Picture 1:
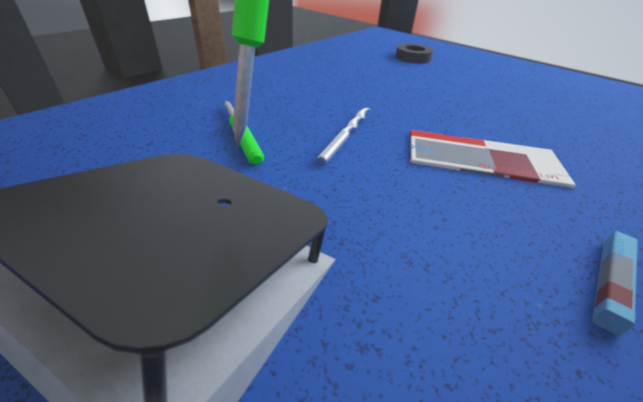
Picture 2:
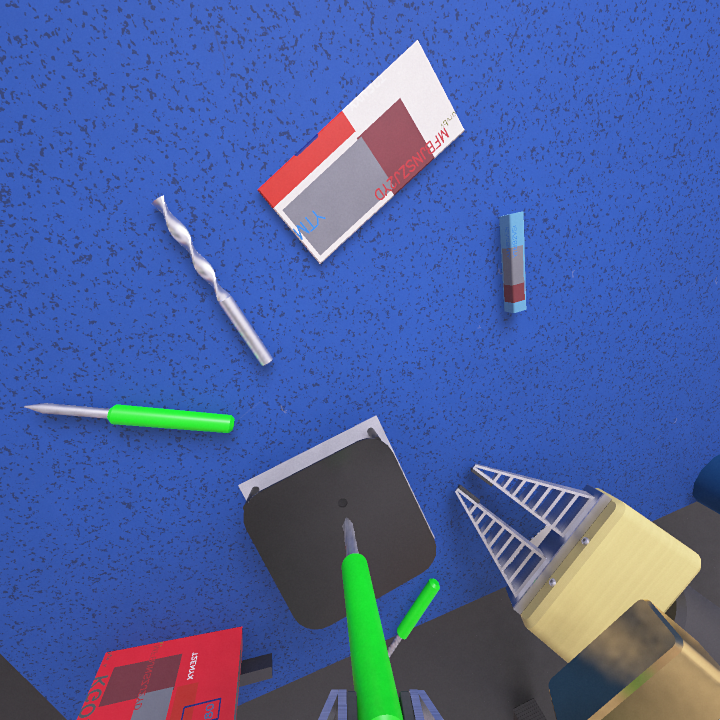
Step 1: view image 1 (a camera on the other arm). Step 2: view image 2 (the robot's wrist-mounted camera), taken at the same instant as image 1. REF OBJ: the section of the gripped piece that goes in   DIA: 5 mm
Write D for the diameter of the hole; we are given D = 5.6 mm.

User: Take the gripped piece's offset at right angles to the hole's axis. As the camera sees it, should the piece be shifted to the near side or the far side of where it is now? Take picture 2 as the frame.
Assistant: the far side

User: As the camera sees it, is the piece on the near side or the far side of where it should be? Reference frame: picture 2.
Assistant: the near side
